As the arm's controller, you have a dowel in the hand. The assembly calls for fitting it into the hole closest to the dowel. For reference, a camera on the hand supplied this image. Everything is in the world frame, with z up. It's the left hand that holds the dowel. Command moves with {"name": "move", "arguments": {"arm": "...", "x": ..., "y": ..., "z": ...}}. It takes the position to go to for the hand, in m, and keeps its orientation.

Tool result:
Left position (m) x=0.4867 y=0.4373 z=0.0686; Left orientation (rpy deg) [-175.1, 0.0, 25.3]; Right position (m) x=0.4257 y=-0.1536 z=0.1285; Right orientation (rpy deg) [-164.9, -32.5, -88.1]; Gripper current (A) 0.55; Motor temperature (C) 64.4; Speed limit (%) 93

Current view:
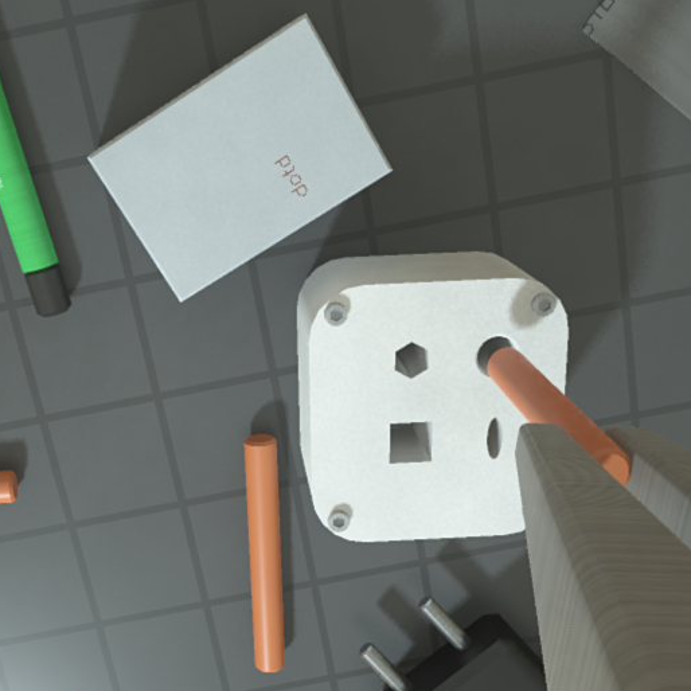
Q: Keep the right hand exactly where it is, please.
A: {"name": "move", "arguments": {"arm": "right", "x": 0.4257, "y": -0.1536, "z": 0.1285}}
